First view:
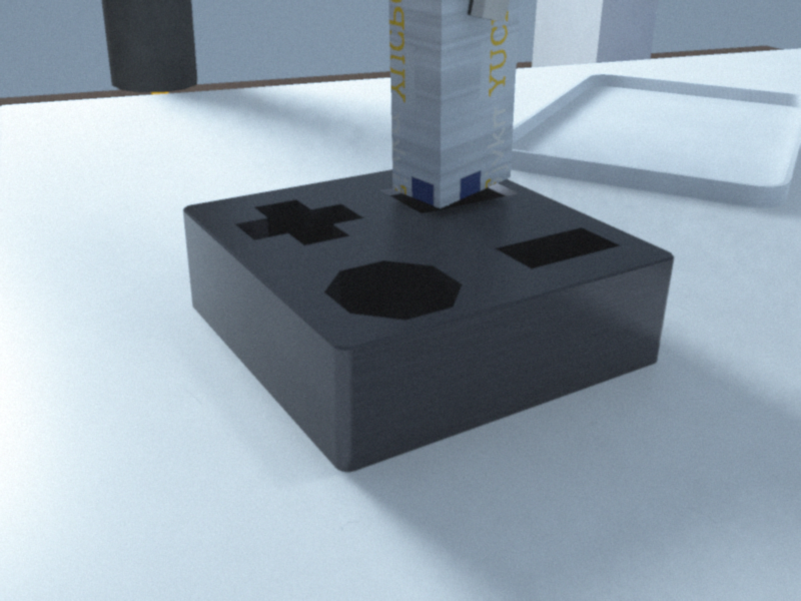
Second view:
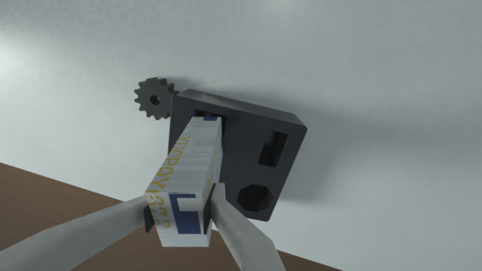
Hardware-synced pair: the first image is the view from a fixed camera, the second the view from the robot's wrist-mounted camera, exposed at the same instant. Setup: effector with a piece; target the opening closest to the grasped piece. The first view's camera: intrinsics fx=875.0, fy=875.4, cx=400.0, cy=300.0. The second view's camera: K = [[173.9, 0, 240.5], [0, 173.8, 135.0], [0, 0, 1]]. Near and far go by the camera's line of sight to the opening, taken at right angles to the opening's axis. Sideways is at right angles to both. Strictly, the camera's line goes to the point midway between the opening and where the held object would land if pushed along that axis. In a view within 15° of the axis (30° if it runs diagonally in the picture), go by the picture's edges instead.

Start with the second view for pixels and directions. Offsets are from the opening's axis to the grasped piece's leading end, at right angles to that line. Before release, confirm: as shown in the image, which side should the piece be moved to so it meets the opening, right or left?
Left
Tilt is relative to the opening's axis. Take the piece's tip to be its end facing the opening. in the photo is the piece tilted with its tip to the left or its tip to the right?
left
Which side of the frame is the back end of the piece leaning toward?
Right
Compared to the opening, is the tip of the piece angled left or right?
Left.
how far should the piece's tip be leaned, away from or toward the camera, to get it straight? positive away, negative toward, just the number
+3°
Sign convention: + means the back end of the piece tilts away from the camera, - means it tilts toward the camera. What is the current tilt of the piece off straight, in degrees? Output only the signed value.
+3
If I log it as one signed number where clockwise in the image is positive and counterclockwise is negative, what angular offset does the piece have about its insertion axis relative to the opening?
-12°
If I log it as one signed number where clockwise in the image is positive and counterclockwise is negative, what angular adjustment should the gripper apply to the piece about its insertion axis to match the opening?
12°
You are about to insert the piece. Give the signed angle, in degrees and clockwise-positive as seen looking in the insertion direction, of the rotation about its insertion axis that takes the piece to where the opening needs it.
+12°
